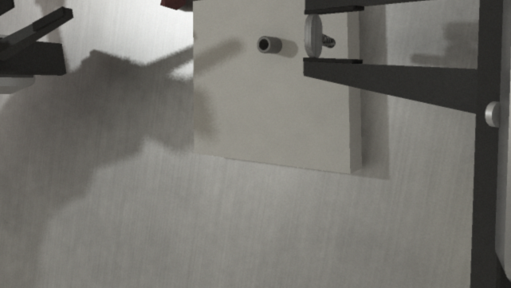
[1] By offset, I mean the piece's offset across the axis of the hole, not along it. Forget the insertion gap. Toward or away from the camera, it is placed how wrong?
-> Too much toward the camera
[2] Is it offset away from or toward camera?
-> Toward
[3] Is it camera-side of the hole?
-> Yes.
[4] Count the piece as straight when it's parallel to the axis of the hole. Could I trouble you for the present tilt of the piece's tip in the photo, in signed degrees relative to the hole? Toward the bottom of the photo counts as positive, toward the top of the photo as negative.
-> +6°
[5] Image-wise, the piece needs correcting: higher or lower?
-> Lower
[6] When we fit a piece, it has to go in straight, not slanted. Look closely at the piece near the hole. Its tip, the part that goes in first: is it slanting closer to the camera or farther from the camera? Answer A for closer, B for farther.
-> B
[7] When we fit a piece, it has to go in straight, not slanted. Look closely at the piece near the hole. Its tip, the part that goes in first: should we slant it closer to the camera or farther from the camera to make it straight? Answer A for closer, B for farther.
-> A
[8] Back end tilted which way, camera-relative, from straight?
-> Toward the camera.
